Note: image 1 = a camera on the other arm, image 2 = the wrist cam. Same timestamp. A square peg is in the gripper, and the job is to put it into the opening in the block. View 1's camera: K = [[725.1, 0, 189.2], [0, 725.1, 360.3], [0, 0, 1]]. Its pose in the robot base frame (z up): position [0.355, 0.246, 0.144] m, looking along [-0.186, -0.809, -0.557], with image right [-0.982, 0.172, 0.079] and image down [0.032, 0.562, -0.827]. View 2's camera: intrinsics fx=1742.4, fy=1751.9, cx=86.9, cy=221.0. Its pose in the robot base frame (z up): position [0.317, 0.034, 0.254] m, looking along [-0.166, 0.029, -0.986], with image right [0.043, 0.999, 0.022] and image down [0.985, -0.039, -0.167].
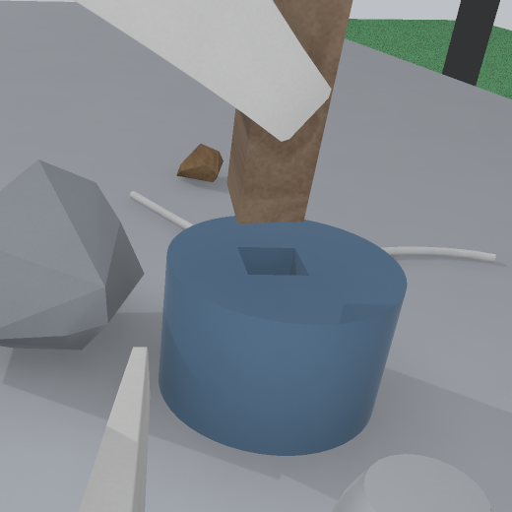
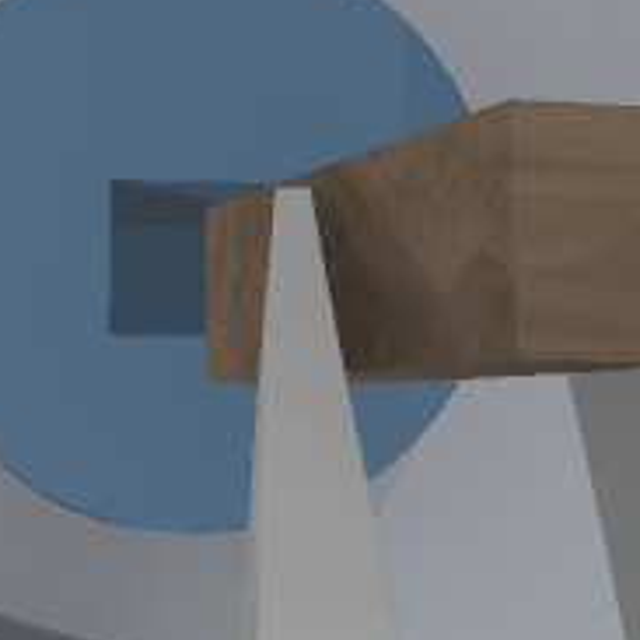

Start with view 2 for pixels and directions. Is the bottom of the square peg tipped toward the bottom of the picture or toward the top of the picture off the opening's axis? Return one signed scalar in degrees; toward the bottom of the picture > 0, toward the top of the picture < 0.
-3
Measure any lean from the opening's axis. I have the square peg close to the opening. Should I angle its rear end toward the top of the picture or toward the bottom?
Top
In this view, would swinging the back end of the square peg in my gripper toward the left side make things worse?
No
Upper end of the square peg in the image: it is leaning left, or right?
right
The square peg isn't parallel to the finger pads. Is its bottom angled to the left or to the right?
left
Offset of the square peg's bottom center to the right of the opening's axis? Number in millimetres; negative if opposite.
8.9
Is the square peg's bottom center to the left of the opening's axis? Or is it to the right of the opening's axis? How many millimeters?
8.9 mm right
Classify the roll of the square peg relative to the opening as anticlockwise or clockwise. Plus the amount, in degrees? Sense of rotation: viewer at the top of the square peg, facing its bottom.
1° anticlockwise
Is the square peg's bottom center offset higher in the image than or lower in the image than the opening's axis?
lower
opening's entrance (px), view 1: (272, 260)
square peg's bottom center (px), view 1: (264, 202)
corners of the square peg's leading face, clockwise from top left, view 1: (226, 183), (289, 182), (303, 221), (237, 223)
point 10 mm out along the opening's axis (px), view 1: (277, 230)
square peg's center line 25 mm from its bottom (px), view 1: (277, 120)
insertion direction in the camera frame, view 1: [-0.08, 0.83, 0.56]
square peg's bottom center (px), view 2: (287, 297)
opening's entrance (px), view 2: (187, 257)
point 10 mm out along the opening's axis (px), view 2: (194, 245)
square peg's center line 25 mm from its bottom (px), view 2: (388, 278)
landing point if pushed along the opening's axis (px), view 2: (262, 321)
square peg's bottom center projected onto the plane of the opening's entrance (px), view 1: (254, 273)
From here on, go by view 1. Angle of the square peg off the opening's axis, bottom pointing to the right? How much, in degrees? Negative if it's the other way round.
-1
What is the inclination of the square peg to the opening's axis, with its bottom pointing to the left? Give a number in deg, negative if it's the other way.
1
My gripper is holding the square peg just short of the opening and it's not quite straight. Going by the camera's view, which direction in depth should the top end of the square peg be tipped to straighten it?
Away from the camera
